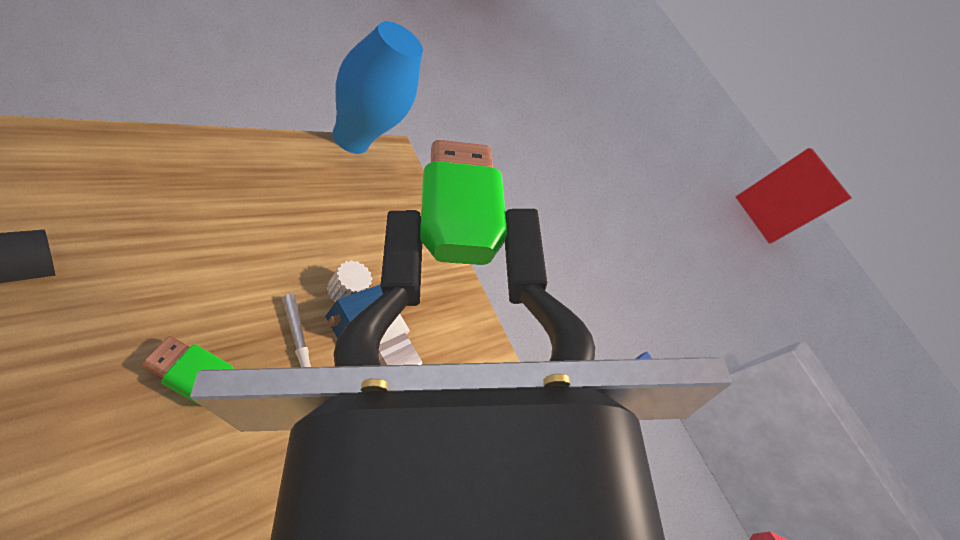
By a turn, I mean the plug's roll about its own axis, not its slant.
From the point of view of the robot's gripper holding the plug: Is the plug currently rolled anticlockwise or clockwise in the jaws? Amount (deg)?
10° clockwise
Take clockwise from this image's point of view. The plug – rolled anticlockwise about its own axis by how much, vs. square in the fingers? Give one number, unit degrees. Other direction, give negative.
-10
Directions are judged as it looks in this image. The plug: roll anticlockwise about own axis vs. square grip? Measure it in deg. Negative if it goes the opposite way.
-10
